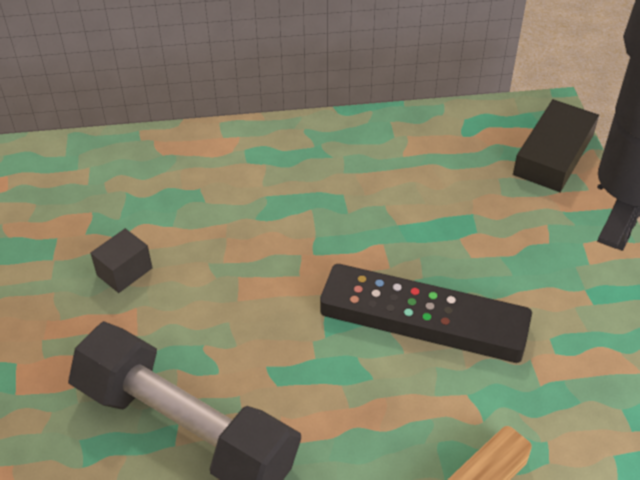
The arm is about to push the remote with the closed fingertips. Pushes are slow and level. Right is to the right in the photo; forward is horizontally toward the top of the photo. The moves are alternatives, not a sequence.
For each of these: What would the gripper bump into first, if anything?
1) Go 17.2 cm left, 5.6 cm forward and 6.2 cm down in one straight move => Nothing
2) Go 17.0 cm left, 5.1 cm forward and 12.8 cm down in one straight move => The remote
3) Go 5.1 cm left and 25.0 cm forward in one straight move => Nothing
